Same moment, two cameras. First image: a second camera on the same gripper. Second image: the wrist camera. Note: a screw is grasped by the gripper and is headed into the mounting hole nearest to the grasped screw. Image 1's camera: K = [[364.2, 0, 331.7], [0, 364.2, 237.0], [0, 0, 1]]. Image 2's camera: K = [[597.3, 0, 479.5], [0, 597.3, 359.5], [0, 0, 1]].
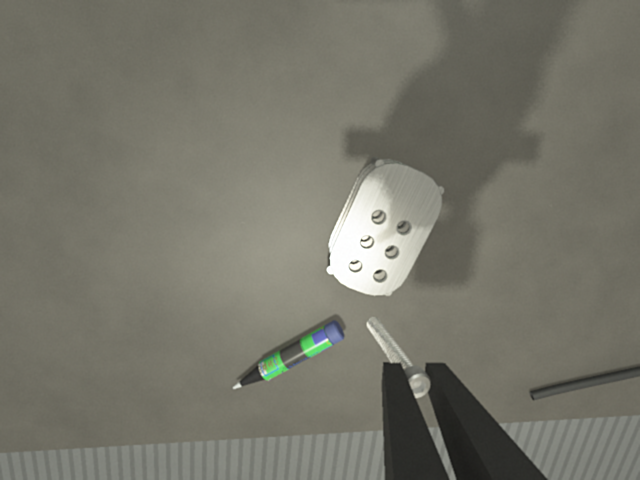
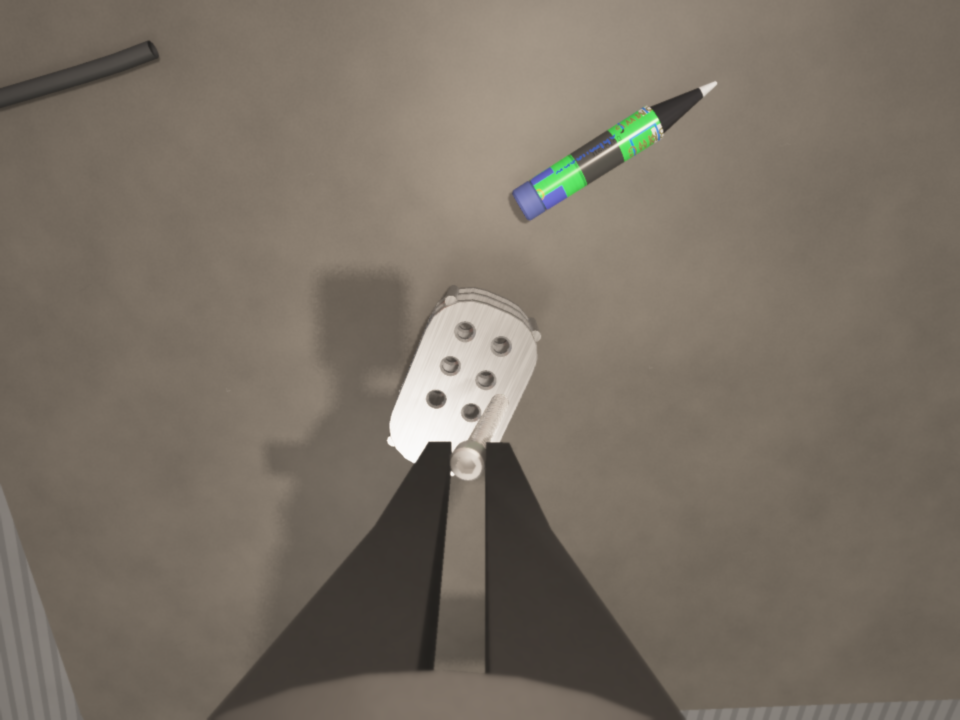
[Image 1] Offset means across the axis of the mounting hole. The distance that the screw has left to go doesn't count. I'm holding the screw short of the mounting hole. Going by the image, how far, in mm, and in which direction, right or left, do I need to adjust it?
2 mm, left
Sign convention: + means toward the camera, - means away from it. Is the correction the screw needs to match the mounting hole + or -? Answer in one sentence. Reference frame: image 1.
The correction is +.
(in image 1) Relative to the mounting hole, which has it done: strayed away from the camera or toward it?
away
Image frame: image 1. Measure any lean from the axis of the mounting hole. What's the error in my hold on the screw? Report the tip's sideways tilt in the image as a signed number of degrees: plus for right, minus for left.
-13°
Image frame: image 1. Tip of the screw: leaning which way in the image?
Left
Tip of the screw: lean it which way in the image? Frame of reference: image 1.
Right
